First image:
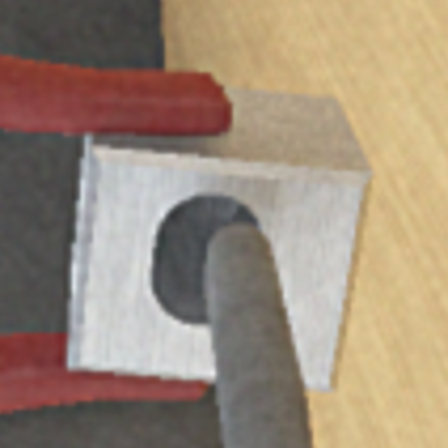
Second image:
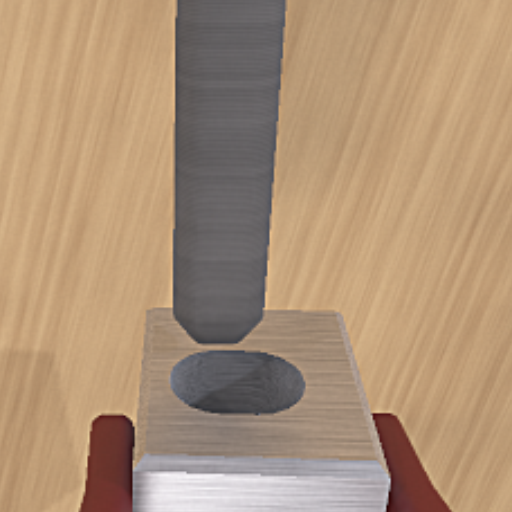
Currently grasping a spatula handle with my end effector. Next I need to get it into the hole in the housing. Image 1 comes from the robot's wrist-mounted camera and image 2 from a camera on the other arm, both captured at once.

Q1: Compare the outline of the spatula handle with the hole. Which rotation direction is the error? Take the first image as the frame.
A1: Counterclockwise
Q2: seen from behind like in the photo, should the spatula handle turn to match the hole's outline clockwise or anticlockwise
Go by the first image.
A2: clockwise
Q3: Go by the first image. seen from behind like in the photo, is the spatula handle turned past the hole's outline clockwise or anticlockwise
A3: anticlockwise
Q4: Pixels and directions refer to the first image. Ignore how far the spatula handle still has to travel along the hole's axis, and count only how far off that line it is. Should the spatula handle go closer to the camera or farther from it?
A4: Farther
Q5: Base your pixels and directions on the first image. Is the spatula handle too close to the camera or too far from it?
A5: Too close
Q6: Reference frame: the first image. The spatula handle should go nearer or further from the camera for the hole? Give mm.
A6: Further, 1.9 mm.
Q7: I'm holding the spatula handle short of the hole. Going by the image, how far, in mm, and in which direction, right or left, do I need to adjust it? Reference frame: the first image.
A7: 4.1 mm, left
